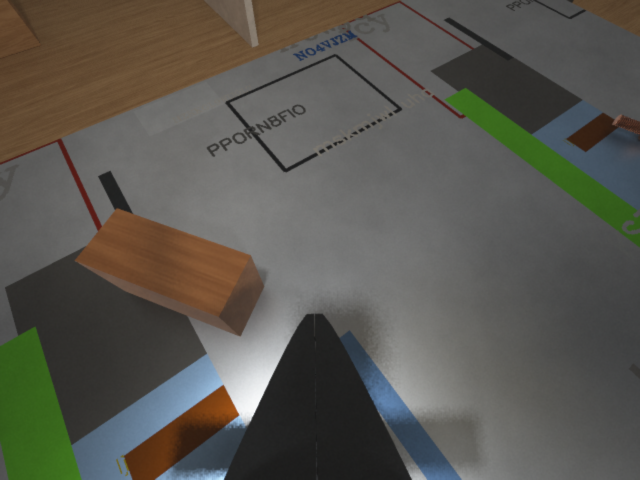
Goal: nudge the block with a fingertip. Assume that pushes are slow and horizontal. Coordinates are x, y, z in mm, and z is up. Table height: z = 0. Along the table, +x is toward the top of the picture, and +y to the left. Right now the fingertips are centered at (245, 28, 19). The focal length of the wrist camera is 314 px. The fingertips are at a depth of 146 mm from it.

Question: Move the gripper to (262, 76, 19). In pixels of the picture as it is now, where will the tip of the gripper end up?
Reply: (215, 290)

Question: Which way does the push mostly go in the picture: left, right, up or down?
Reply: left

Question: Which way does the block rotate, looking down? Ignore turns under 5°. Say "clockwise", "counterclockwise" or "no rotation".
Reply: no rotation

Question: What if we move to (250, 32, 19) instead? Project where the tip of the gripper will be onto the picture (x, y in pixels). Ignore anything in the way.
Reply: (306, 316)

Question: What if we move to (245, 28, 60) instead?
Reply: (314, 299)

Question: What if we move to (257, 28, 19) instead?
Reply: (314, 301)

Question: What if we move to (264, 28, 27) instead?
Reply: (314, 281)

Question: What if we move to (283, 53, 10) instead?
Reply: (268, 257)

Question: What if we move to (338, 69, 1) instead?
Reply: (252, 187)
